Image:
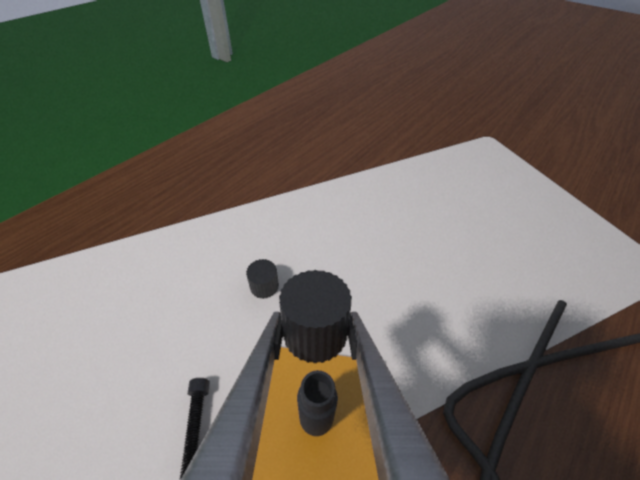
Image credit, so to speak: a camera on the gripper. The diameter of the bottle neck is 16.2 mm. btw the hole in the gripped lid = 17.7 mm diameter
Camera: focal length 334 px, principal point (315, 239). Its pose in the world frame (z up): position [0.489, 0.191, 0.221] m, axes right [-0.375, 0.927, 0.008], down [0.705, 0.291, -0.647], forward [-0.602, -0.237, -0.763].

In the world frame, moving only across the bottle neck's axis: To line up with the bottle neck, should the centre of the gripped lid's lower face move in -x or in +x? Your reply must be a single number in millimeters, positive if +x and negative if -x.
2.4
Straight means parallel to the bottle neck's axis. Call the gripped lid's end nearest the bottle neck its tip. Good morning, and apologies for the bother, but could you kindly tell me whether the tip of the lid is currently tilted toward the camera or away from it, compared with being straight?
Toward
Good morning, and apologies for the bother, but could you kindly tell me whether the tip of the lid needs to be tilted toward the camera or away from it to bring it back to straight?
Away
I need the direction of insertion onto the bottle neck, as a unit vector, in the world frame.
[0.00, 0.00, -1.00]
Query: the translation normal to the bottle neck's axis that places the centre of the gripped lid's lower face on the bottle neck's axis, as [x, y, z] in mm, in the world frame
[2.4, 2.6, 0.0]
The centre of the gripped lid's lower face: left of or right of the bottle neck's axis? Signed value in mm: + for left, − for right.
1.6
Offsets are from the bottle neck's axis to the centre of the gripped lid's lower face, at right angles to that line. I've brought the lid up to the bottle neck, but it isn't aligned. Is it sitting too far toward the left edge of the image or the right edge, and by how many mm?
The left edge, 1.6 mm
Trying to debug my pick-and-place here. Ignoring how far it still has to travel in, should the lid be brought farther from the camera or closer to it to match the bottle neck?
Closer
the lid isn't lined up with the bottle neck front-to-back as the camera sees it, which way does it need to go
forward, toward the camera
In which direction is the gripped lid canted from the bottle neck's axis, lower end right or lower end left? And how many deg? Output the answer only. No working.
0.7° right
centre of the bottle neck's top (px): (317, 387)
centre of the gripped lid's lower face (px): (315, 333)
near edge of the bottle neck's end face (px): (317, 406)
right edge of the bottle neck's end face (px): (335, 388)
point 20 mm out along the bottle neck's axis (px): (318, 372)
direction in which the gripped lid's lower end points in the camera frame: [0.00, 0.74, 0.67]
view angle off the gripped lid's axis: 32.2°
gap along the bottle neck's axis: 51.0 mm
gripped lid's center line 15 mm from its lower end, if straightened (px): (315, 312)
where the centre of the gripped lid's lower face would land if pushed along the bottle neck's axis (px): (314, 380)
